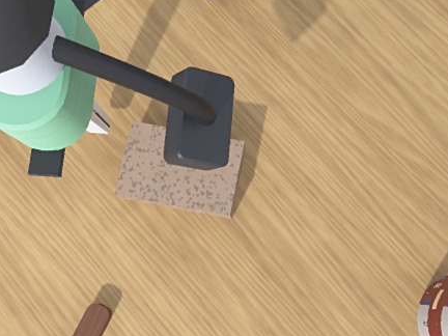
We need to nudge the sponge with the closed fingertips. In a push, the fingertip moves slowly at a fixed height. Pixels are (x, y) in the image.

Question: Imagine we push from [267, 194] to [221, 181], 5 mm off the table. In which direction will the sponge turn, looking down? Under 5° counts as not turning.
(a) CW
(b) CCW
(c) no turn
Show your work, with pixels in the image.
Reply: In the image, it goes mostly left.
The center of mass is at [182, 170].
The push's line passes through the center of mass.
Pushing left, through the center of mass, slides it with almost no turn.
Answer: c
